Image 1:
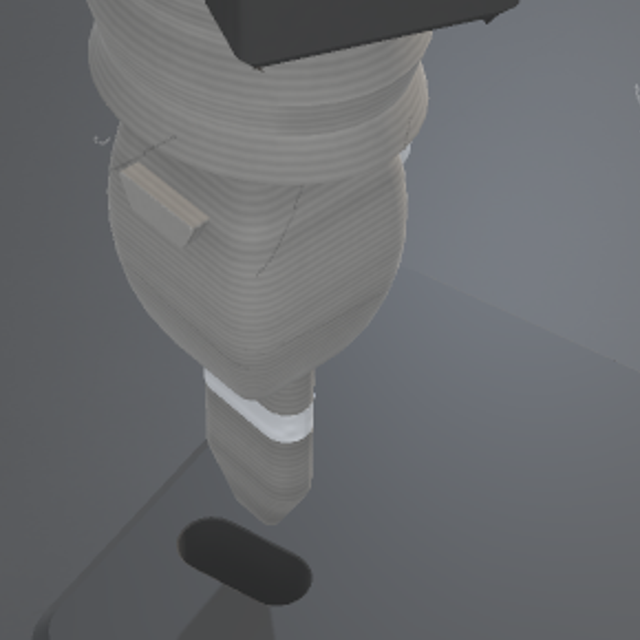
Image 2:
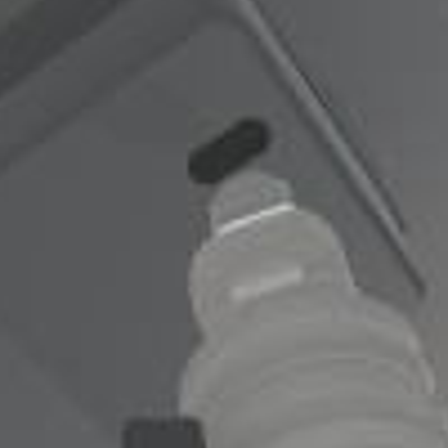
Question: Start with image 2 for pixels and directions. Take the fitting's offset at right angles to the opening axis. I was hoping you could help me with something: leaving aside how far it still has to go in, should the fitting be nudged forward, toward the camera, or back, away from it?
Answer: forward
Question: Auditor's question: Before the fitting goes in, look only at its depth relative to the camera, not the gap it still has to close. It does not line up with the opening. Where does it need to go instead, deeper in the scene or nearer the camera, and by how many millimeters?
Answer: Nearer the camera, 2 mm
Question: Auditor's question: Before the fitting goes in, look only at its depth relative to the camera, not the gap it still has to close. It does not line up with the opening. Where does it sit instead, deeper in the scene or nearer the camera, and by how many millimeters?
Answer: Deeper in the scene, 2 mm
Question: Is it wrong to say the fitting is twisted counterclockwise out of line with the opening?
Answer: Yes
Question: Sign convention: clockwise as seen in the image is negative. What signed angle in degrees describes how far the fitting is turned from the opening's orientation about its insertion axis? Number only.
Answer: -15.0
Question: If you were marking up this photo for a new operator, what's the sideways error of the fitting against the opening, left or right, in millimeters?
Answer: Right, 1 mm
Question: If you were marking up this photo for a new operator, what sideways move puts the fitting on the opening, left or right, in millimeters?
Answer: Left, 1 mm
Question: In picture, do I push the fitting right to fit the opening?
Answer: No
